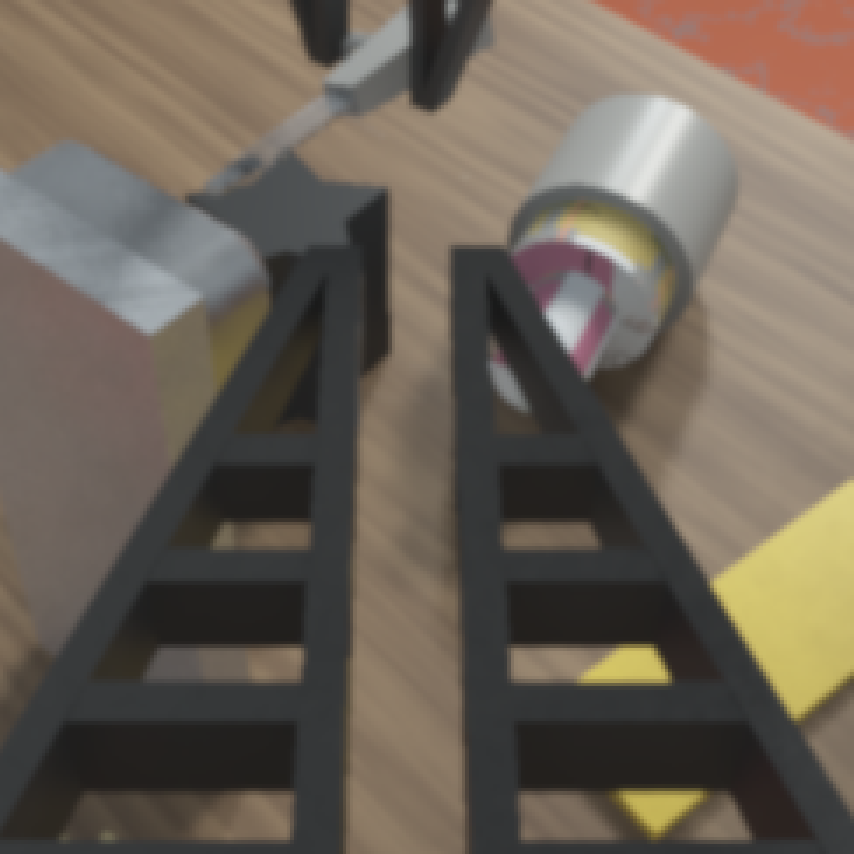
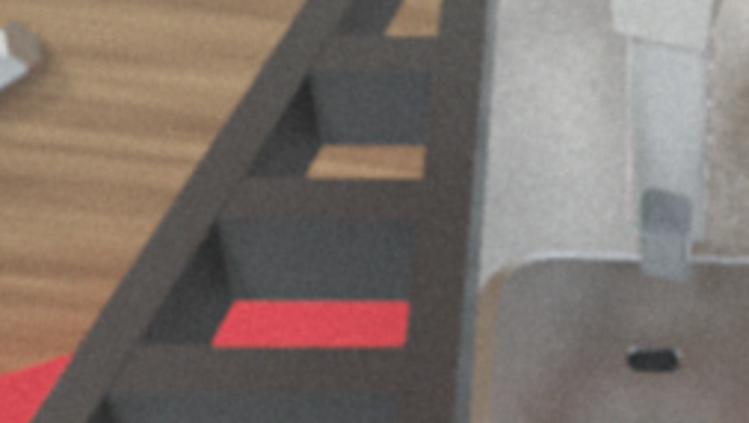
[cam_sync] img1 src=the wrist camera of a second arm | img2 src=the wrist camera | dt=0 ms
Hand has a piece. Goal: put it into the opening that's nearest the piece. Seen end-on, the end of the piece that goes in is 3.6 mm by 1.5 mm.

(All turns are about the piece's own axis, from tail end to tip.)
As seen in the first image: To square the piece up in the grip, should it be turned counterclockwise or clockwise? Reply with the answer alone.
clockwise

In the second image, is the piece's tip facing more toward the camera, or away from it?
away
